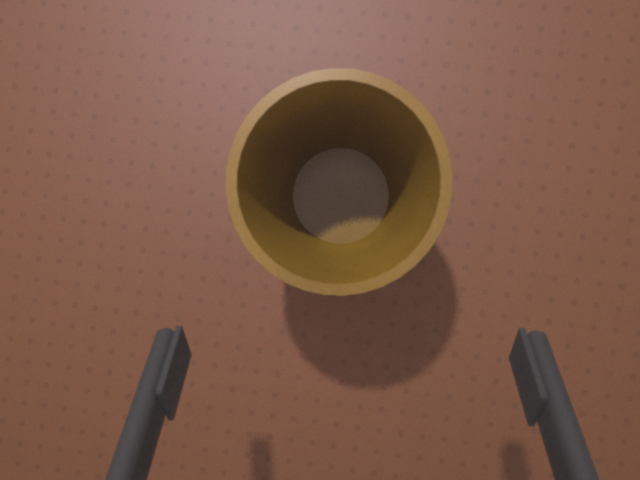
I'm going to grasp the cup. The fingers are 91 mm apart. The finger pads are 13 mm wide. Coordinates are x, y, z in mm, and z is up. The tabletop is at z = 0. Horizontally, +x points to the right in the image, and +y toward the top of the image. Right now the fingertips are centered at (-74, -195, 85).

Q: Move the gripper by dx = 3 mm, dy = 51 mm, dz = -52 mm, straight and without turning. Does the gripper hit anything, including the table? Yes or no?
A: No

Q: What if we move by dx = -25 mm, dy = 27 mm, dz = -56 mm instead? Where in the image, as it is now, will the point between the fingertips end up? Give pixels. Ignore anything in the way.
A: (284, 238)

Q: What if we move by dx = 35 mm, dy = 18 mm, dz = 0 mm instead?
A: (476, 277)

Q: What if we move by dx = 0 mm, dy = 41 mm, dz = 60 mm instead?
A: (348, 167)

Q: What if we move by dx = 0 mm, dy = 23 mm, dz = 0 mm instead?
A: (347, 258)
